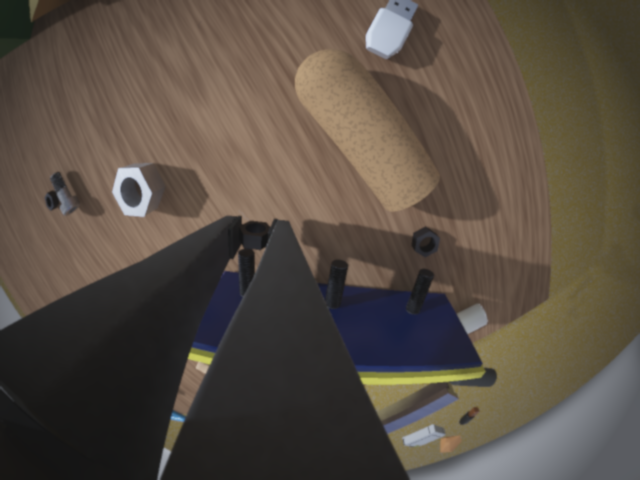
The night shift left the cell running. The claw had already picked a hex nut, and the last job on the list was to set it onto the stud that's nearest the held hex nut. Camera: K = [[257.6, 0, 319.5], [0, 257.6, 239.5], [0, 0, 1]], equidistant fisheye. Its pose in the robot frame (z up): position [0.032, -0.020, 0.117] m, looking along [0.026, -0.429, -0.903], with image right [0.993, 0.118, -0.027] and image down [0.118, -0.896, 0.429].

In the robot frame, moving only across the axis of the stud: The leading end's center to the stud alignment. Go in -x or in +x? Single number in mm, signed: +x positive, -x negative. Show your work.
Move right ≈ -4.0 mm, along [0.96, 0.00, -0.27]
Move away from the camera ≈ 1.1 mm, along [-0.27, 0.00, -0.96]
x: -4.0 × 0.96 + 1.1 × -0.27 = -4.1 mm
Answer: -4.1

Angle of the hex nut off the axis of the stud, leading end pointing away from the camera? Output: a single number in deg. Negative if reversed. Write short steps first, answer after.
Leading end at (255,241)
10 mm back along its center line: (255,221)
If it were straight, that would be at (255,220)
The difference has a component of 0.7 px towards the camera
At about 0.91 px/mm, that's 0.7 / 0.91 = 0.8 mm
Its back end leans asin(0.8 / 10) = 5° that way, so its leading end points away from the camera
Answer: +5

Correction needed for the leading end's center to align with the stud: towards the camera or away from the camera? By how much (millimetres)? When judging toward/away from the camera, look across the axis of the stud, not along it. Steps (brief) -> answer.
Leading end at (255,241), stud at (246,252)
Gap along the axis ≈ 5.7 mm
Pushed straight on, it lands at (255,253)
Its miss has a component of 1.2 px towards the camera
Scale that way ≈ 1.1 px/mm
Offset = 1.2 / 1.1 = 1.1 mm
Answer: away, 1.1 mm

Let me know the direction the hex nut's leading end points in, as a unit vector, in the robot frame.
[-0.03, -1.00, -0.07]

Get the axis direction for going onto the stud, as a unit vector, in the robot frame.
[0.00, -1.00, 0.00]

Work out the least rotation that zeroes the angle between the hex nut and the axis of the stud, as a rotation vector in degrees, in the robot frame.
[-4, 0, 2]

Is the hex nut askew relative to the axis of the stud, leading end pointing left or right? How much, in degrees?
left, 1°
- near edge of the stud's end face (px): (246,256)
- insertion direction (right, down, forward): [-0.12, 0.90, 0.43]
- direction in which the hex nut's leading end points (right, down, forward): [-0.15, 0.86, 0.49]
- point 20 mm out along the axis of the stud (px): (246,209)
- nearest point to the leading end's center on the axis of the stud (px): (246,240)
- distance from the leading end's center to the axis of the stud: 4.1 mm
